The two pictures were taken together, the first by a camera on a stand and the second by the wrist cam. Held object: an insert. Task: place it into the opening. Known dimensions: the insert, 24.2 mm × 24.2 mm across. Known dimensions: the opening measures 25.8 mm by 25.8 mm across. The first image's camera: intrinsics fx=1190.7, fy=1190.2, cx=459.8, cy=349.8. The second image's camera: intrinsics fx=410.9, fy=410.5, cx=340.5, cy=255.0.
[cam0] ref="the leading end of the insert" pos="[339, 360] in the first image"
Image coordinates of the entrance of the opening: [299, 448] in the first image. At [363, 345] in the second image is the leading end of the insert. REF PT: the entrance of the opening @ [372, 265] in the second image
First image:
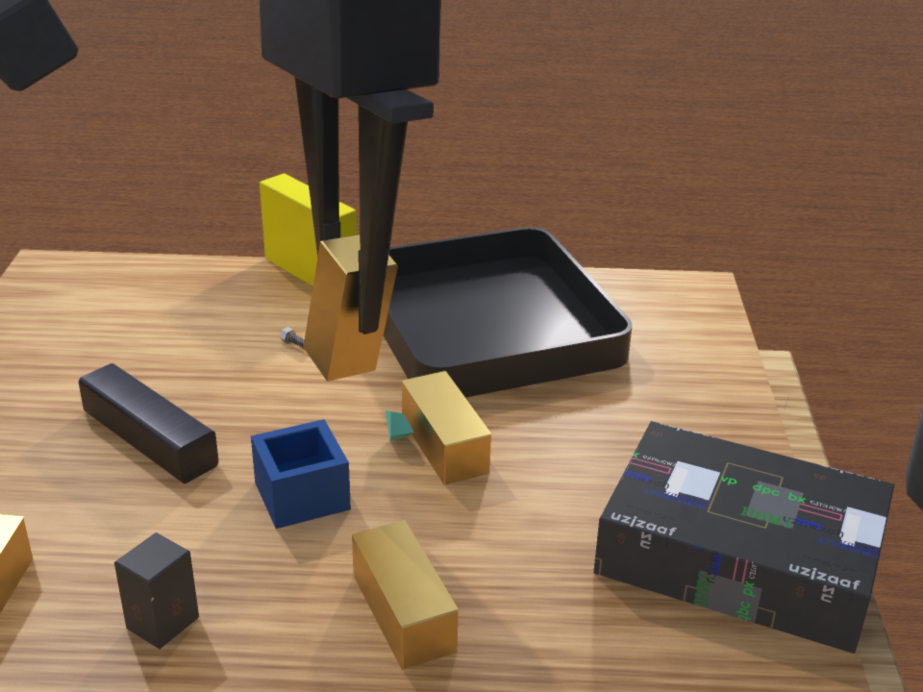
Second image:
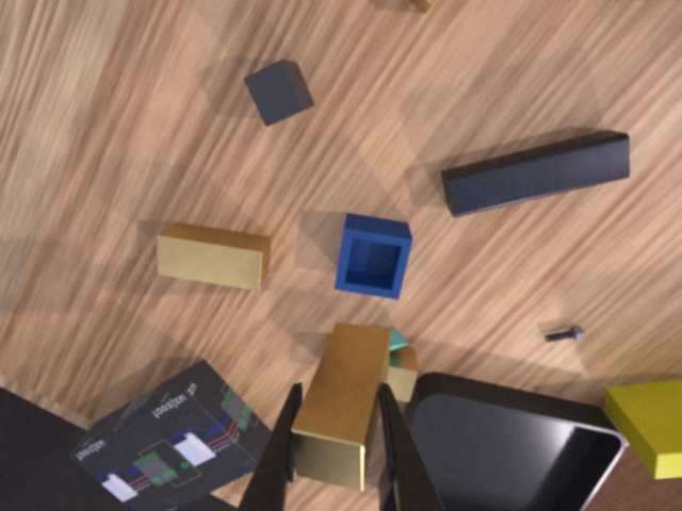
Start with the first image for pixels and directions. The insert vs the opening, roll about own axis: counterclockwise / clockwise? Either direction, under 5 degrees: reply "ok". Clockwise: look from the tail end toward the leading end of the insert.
counterclockwise
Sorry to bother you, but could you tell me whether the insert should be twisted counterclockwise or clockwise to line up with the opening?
Clockwise
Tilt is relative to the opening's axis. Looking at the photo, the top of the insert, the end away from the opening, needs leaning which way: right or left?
left
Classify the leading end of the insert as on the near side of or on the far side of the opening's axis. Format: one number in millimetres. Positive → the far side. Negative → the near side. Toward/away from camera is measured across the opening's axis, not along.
5.3
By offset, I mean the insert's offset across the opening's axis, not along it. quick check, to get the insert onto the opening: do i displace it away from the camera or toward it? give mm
toward the camera, 5.3 mm
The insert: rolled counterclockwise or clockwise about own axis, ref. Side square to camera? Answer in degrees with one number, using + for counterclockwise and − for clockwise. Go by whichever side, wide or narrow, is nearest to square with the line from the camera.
34
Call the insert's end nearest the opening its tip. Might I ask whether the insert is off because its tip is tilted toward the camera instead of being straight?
No
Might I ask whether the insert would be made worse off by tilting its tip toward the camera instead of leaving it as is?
No
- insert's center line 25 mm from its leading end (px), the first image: [347, 316]
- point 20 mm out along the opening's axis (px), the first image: [296, 413]
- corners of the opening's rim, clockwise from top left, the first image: [264, 439], [317, 427], [334, 458], [279, 471]
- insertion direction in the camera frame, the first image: [-0.02, 0.84, 0.54]
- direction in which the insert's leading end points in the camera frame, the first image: [-0.20, 0.76, 0.61]
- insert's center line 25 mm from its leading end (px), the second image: [350, 386]
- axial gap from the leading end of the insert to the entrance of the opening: 44.2 mm
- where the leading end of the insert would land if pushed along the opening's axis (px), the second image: [364, 299]
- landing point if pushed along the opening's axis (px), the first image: [342, 439]
